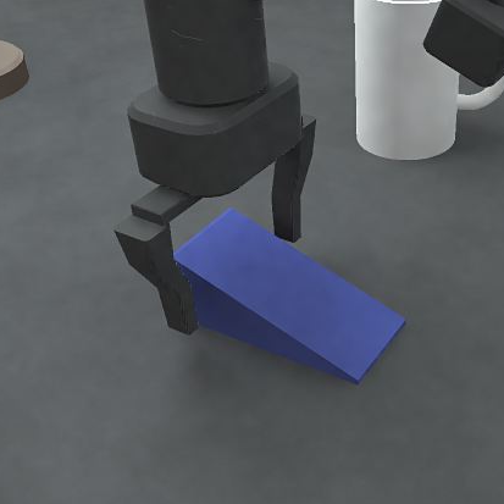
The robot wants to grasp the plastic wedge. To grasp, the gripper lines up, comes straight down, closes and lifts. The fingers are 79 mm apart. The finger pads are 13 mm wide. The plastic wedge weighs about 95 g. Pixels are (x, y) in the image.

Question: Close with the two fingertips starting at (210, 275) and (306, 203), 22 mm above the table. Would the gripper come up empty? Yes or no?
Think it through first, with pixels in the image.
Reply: Way in: a finger hits the plastic wedge at (187, 252).
Answer: Yes
